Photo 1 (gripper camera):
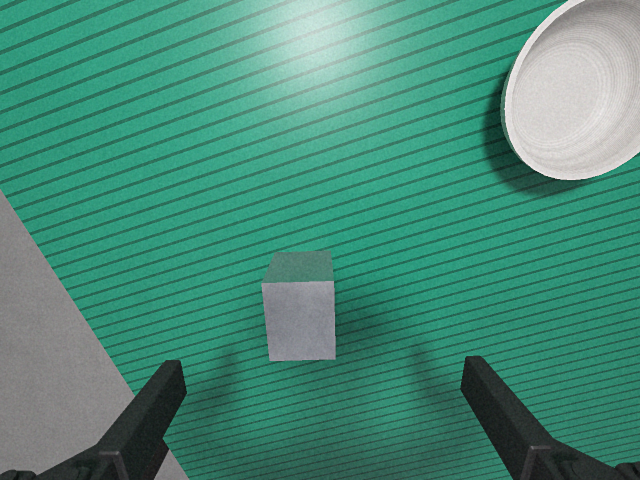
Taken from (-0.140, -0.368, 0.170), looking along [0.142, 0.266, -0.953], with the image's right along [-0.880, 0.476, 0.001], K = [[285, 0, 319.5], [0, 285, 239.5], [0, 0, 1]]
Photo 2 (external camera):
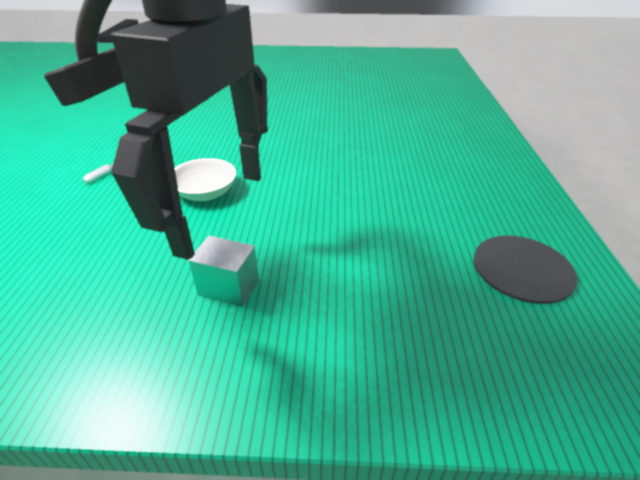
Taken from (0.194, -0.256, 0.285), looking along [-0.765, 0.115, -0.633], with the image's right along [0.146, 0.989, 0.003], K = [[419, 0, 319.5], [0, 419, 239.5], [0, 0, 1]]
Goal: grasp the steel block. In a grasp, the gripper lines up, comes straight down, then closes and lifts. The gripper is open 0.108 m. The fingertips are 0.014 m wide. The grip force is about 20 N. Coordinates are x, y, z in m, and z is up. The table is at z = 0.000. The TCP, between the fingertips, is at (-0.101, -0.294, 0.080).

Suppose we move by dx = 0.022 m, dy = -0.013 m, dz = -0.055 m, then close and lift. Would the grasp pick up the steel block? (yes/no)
yes

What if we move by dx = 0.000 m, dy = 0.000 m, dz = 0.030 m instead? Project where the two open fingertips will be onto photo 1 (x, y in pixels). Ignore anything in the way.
(137, 456) and (512, 451)

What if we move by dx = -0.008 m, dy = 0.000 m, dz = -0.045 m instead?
(233, 307) and (435, 304)
